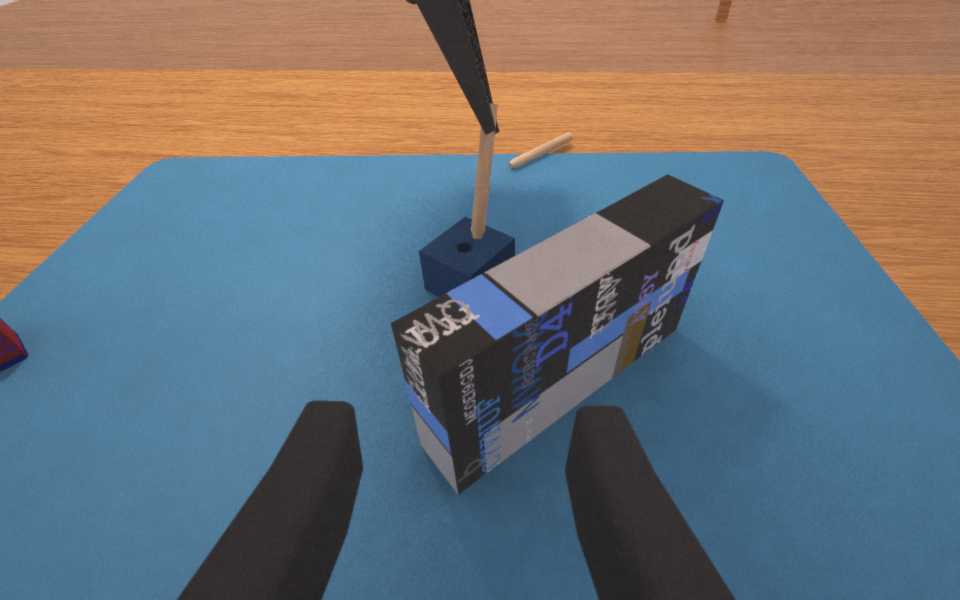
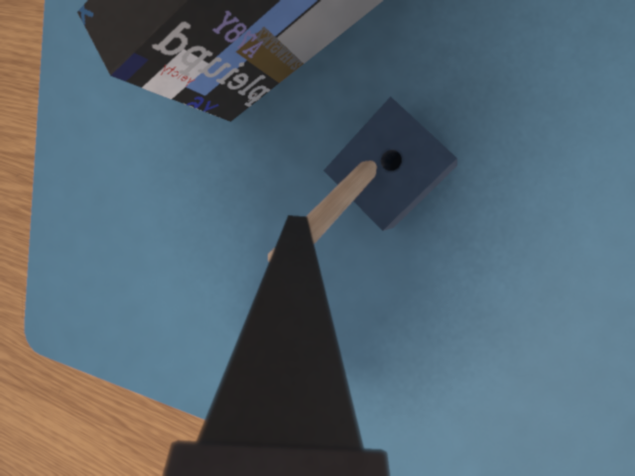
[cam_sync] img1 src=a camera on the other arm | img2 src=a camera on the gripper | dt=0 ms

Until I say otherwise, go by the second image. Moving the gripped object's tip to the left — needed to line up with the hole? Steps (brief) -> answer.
Tip at [371, 166], hole at [390, 160]
Gap along the axis ≈ 2.8 mm
Pushed straight in, it lands at [372, 166]
Its miss has a component of 18.3 px to the left
Scale that way ≈ 2.61 px/mm
Offset = 18.3 / 2.61 = 7.0 mm
Answer: no
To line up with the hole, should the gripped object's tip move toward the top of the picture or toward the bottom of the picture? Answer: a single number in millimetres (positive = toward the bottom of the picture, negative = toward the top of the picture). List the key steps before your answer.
Tip at [371, 166], hole at [390, 160]
Gap along the axis ≈ 2.8 mm
Pushed straight in, it lands at [372, 166]
Its miss has a component of 6.0 px toward the bottom of the picture
Scale that way ≈ 2.64 px/mm
Offset = 6.0 / 2.64 = 2.3 mm
Answer: -2.3
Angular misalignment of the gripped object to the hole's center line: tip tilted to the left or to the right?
right
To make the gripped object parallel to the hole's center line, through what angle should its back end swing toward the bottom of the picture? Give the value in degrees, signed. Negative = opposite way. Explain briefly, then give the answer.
Tip at [371, 166]
30 mm back along its center line: [337, 201]
If it were straight, that would be at [350, 156]
The difference has a component of 44.1 px toward the bottom of the picture
At about 3.19 px/mm, that's 44.1 / 3.19 = 13.8 mm
Its back end leans asin(13.8 / 30) = 27° that way, so its tip points toward the top of the picture
Answer: -27
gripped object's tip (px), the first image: [477, 238]
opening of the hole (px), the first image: [464, 246]
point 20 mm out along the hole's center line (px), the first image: [461, 214]
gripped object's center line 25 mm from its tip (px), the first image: [482, 189]
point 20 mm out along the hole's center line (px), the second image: [381, 153]
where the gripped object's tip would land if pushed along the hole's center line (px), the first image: [477, 242]
